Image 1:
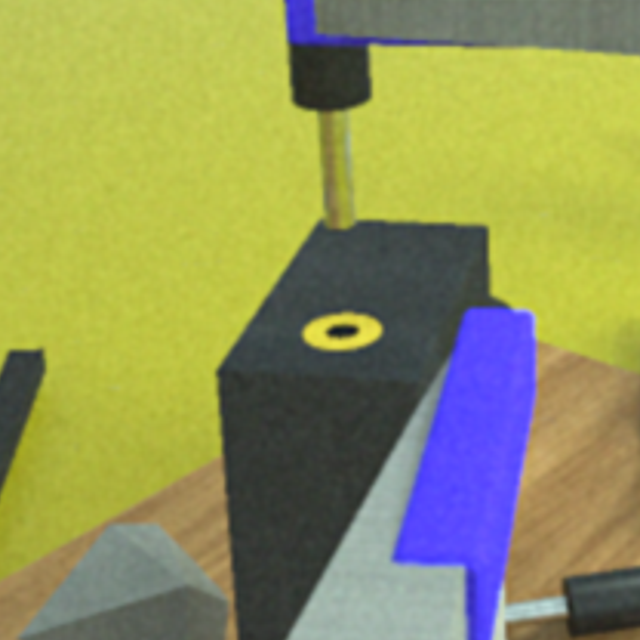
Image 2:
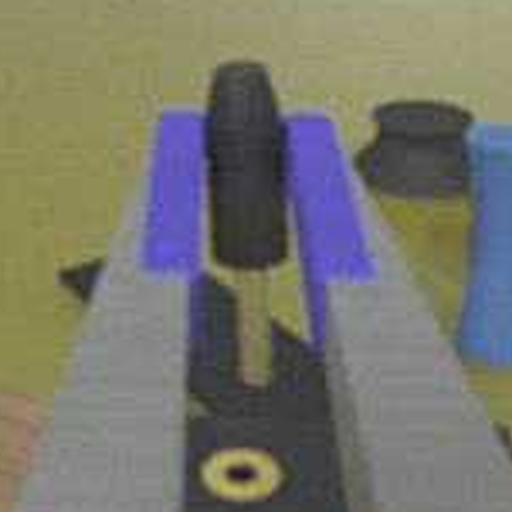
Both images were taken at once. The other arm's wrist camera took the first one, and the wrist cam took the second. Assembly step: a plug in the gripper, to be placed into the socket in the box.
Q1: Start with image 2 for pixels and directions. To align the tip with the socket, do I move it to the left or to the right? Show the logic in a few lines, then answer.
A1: Tip at (257, 380), socket at (241, 474)
Gap along the axis ≈ 13.8 mm
Pushed straight in, it lands at (257, 474)
Its miss has a component of 16.8 px to the right
Scale that way ≈ 7.55 px/mm
Offset = 16.8 / 7.55 = 2.2 mm
=> Left
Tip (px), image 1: (340, 226)
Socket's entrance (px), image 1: (342, 331)
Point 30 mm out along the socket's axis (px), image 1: (330, 114)
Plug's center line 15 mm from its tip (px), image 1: (333, 118)
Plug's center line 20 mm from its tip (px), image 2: (249, 238)
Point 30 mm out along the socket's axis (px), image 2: (239, 265)
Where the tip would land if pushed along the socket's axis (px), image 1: (345, 324)
